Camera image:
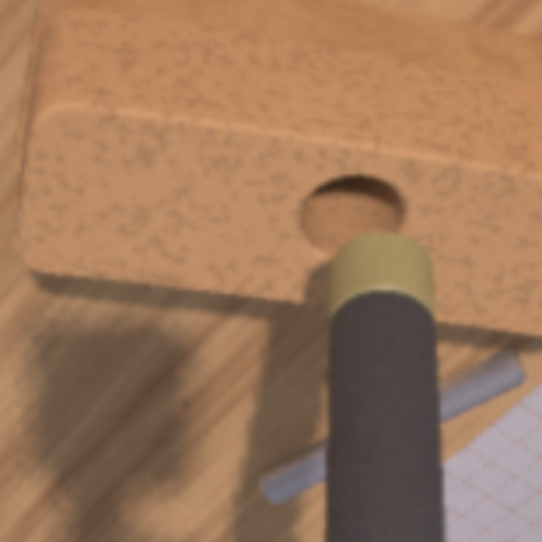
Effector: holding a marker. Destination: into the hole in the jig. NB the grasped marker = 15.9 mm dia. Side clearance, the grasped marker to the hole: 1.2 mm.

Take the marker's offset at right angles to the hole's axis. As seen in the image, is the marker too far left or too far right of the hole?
Too far right
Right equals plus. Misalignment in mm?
3 mm
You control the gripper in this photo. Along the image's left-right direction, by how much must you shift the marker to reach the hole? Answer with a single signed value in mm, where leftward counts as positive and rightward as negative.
+3 mm
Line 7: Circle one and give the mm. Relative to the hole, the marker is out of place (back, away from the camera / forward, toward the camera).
Forward, toward the camera, 12 mm
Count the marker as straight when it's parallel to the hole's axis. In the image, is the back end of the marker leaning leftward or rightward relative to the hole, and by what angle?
Leftward, 6.4°
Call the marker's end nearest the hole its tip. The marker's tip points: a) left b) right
b
